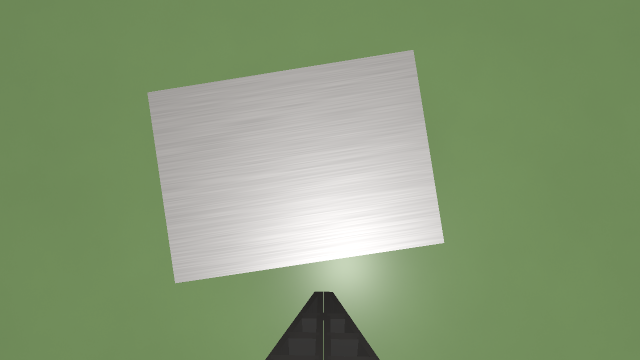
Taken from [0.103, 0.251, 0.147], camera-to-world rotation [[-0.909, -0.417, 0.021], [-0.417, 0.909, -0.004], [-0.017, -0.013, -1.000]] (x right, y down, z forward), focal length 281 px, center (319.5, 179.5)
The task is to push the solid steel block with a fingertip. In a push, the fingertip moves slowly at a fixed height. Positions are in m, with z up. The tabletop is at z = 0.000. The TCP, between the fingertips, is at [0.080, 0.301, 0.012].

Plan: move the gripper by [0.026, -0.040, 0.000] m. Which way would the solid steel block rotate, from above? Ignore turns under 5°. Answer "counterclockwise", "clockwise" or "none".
none

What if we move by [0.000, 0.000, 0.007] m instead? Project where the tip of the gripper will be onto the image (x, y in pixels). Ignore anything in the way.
[323, 304]
